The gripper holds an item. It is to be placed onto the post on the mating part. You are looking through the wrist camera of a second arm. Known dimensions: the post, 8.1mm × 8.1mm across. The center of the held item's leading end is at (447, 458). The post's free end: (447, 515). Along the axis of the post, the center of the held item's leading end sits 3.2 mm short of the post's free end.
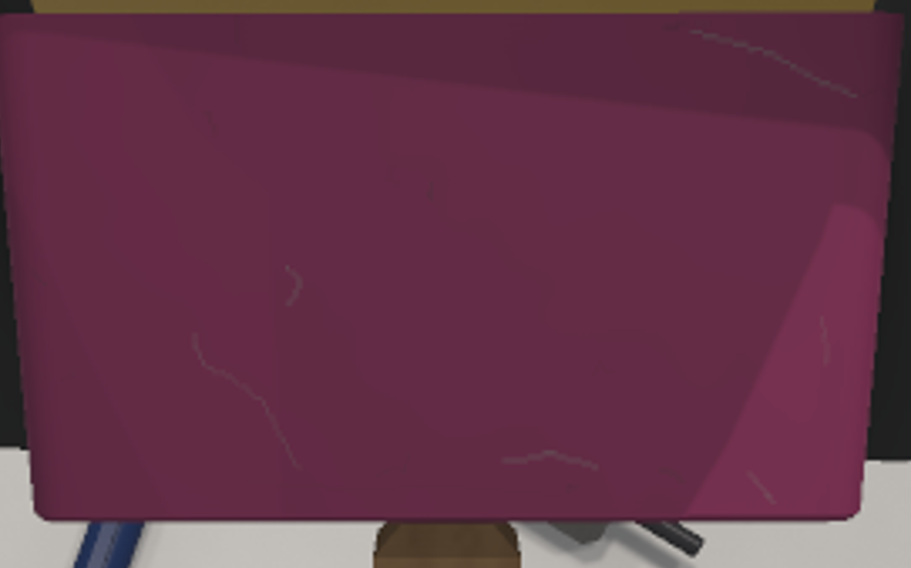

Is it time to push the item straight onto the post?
Yes. It's lined up and straight, so guide it straight on.
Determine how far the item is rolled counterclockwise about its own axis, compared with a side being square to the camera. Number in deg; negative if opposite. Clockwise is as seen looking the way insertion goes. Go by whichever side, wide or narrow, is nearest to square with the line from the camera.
0
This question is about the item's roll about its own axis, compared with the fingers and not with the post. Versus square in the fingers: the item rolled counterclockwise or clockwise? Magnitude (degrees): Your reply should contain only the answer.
counterclockwise, 5 degrees
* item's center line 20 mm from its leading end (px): (446, 58)
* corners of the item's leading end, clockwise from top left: (25, 524), (156, 413), (738, 412), (868, 523)
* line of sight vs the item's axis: 81 degrees
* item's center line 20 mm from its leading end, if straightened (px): (447, 58)
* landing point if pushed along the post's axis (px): (447, 516)
